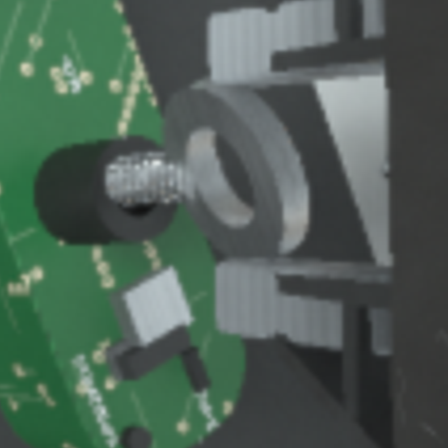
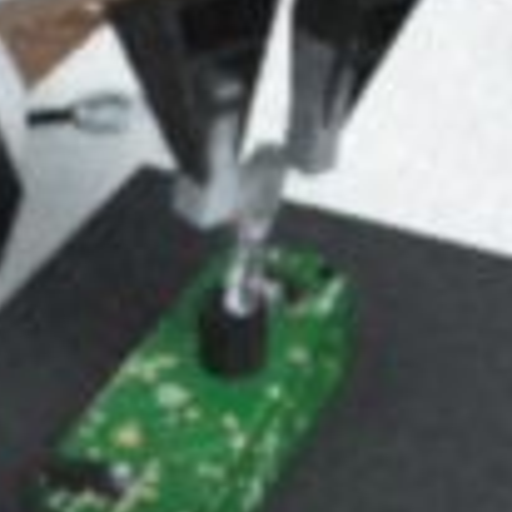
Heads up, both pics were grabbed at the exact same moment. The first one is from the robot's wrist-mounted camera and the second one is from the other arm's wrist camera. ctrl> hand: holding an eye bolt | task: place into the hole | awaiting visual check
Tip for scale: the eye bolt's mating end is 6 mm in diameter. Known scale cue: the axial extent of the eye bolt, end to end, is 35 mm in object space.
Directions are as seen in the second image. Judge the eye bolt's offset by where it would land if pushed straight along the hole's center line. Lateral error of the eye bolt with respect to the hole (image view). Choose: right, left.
Right

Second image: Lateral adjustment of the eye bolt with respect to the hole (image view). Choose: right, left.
Left

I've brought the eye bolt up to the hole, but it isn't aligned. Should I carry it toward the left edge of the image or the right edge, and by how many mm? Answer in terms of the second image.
The left edge, 1 mm

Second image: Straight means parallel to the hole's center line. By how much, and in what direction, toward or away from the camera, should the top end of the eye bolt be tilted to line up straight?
5° away from the camera

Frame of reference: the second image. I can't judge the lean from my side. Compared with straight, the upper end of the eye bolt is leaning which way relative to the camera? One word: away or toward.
toward

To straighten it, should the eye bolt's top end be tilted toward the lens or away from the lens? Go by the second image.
Away from the lens, 5 degrees.

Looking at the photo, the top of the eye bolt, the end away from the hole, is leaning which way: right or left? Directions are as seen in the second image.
right

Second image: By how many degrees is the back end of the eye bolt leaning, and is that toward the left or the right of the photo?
7°, toward the right.

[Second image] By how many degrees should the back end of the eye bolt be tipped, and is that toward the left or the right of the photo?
7°, toward the left.

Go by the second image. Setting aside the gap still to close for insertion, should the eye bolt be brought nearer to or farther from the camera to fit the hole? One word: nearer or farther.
farther

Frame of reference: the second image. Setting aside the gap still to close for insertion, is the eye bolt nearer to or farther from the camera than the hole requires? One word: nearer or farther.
nearer

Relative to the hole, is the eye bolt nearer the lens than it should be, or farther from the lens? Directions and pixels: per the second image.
Nearer
